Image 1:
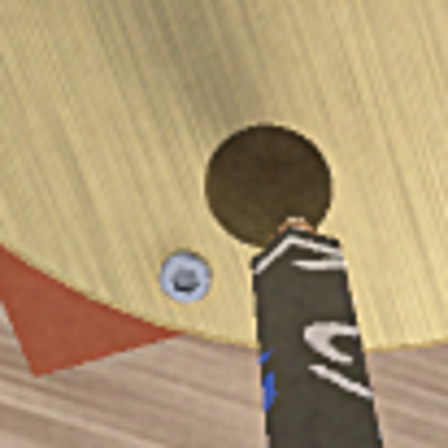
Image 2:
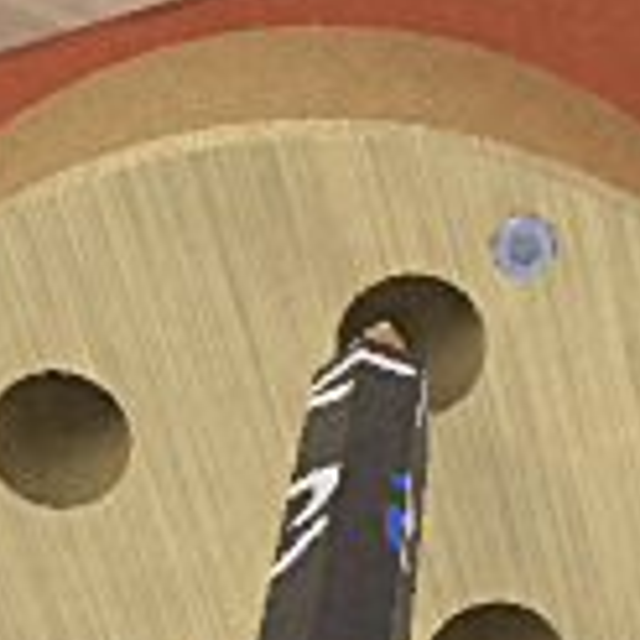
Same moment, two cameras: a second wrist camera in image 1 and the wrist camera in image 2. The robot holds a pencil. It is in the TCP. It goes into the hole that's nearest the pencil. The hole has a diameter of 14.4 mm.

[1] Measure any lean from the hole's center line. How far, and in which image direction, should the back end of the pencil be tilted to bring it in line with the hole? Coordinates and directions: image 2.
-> 4° to the right
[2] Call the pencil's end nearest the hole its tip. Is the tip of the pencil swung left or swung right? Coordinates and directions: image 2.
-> It's swung right.
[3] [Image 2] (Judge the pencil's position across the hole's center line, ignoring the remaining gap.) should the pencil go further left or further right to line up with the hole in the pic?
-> further right
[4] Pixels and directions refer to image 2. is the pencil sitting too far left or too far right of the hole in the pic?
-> too far left
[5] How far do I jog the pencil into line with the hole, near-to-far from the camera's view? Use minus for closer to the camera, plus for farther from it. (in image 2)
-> +3.2 mm
